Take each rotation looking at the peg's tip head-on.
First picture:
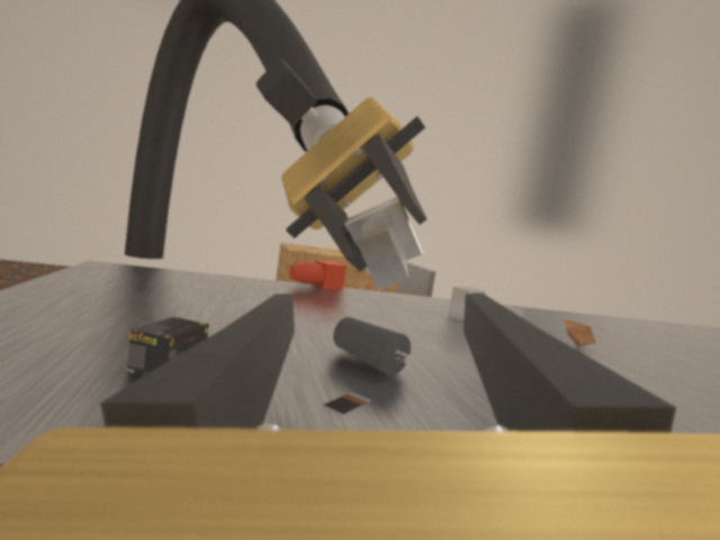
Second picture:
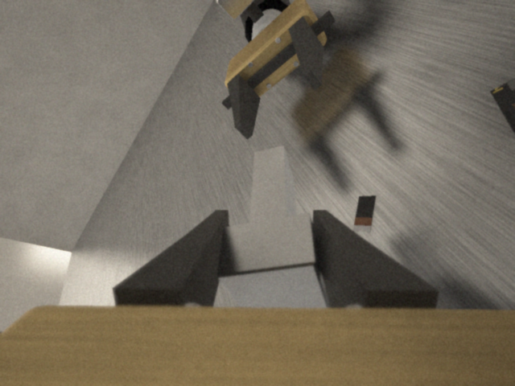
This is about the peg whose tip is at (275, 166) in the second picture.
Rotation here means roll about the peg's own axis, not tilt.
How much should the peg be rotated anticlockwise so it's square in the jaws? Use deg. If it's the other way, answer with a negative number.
15

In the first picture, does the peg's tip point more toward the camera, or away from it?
toward
